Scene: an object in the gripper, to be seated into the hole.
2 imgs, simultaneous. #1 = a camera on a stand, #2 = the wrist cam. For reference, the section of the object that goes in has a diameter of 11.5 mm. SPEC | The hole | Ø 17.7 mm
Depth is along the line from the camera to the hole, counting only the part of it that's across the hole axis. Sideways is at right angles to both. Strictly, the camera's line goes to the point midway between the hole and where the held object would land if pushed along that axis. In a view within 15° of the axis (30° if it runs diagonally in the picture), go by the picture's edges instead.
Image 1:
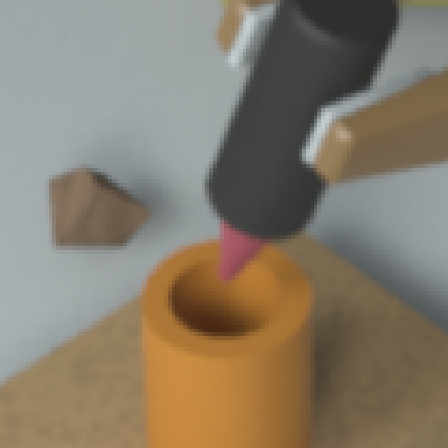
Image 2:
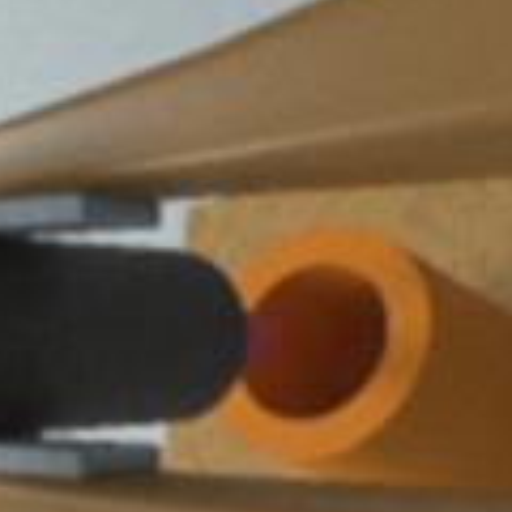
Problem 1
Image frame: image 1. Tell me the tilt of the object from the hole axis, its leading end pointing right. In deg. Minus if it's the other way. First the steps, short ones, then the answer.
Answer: Leading end at [226, 275]
50 mm back along its center line: [315, 66]
If it were straight, that would be at [221, 19]
The difference has a component of 93.1 px right
At about 7.06 px/mm, that's 93.1 / 7.06 = 13.2 mm
Its back end leans asin(13.2 / 50) = 15° that way, so its leading end points left
Final answer: -15
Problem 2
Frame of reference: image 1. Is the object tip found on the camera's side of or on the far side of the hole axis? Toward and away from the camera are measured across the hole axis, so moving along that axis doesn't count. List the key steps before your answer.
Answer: Image 1: leading end at [226, 275], hole at [226, 297]
Image 2: leading end at [271, 335], hole at [310, 341]
Let g be the gap along the axis, d the offset away from image 1's camera, and s the offset to the right in image 1
s ≈ 0.1 mm
In image 1 it looks 3.3 mm out along the axis: 0.72 g + 0.7 d = 3.3
In image 2 it looks 1.2 mm across the axis (down is positive): -0.98 d + 0.2 s = 1.2
Solving: g = 5.8 mm, d = -1.2 mm
Final answer: Camera's side
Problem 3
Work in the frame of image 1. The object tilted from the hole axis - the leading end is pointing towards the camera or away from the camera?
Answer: Away
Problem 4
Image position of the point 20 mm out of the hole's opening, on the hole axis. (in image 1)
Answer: [224, 200]
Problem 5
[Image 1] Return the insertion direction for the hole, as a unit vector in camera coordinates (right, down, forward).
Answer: [-0.03, 0.81, 0.58]
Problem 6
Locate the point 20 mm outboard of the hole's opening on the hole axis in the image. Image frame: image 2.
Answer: [195, 284]
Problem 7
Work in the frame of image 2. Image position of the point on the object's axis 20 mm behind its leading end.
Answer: [168, 336]
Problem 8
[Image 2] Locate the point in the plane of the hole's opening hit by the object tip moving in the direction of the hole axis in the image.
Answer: [303, 350]
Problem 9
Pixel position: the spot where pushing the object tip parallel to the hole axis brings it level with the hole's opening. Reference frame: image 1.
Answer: [226, 302]
